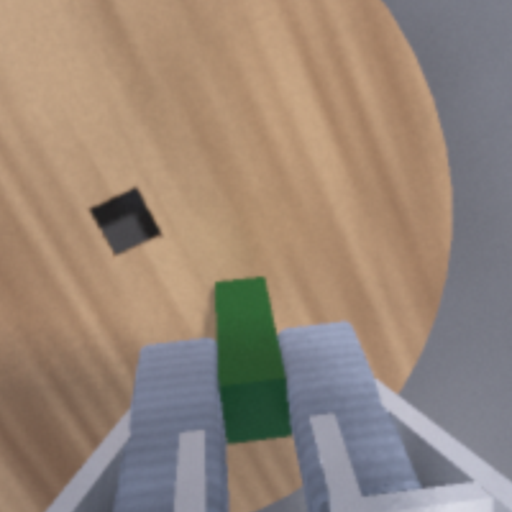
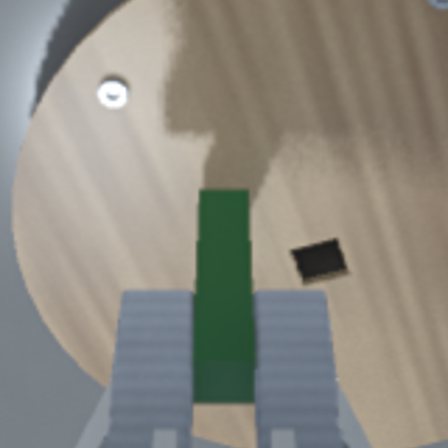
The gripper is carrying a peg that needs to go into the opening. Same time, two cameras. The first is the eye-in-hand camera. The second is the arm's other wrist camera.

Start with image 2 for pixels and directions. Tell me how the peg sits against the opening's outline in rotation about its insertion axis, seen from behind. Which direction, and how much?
Clockwise, 19 degrees
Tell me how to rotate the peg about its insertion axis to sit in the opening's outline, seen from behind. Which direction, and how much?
Counterclockwise, 19 degrees
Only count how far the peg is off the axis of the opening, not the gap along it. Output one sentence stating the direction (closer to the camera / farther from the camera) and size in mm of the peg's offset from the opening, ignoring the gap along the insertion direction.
The peg is 13.8 mm closer to the camera.
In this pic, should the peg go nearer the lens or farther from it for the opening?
Farther
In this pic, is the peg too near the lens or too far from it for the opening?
Too near
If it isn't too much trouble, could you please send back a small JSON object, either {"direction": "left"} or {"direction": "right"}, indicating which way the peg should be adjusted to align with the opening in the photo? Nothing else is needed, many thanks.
{"direction": "right"}
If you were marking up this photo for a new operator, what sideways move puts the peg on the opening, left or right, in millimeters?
Right, 14.1 mm
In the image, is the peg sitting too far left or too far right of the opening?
Left
